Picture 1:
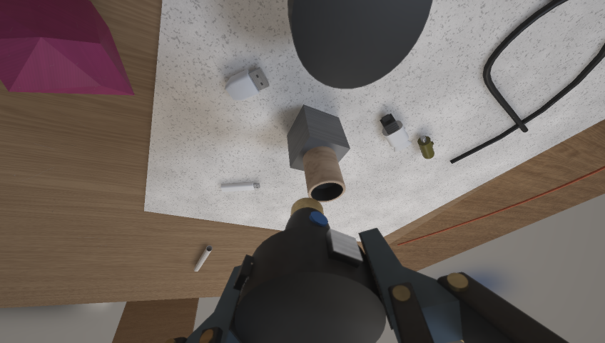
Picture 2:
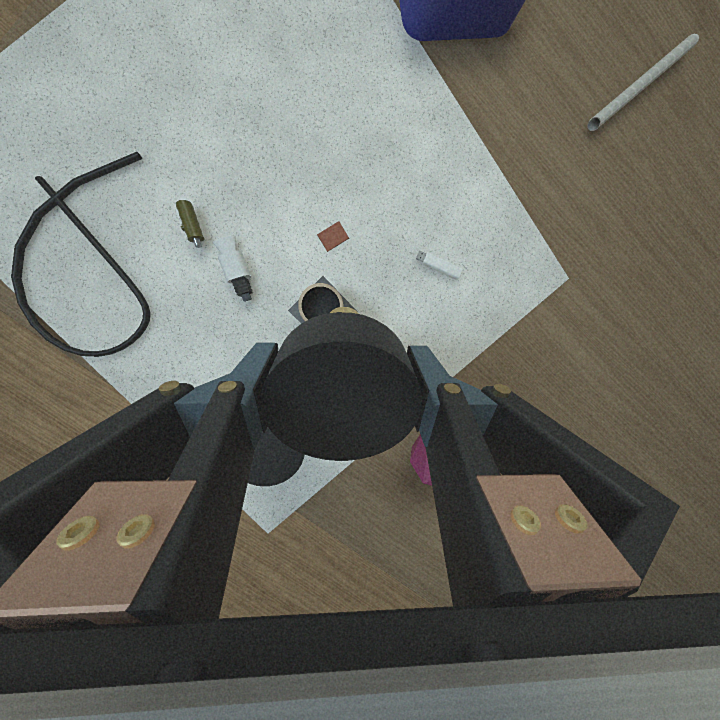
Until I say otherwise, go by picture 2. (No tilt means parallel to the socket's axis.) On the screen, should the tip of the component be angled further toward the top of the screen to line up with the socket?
No
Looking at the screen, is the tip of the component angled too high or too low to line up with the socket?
Too high
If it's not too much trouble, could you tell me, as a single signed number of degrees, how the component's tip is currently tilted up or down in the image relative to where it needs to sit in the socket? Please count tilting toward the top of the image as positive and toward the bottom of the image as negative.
+26.8°
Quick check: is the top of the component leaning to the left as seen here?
Yes.
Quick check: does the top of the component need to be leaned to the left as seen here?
No.
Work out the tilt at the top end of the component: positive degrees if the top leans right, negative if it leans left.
-2.7°
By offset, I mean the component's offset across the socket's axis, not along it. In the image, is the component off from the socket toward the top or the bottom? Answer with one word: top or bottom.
bottom
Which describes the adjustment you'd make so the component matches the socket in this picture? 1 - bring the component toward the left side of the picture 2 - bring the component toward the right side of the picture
1
